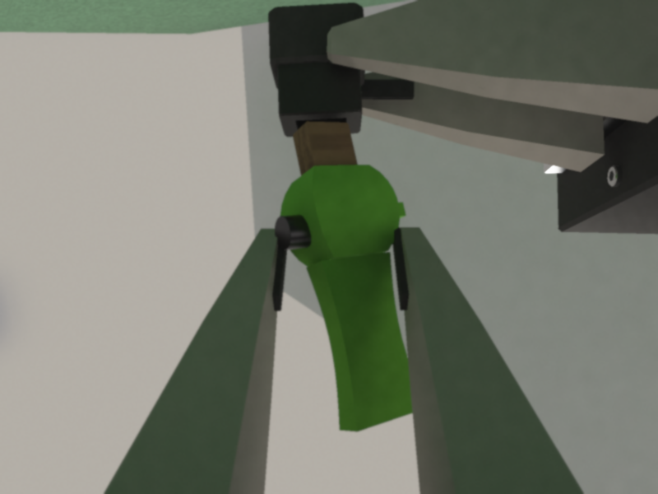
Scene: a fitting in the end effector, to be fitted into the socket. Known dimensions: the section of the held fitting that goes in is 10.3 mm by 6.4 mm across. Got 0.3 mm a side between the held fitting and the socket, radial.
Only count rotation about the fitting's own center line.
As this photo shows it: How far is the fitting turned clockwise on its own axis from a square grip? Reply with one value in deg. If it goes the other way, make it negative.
32
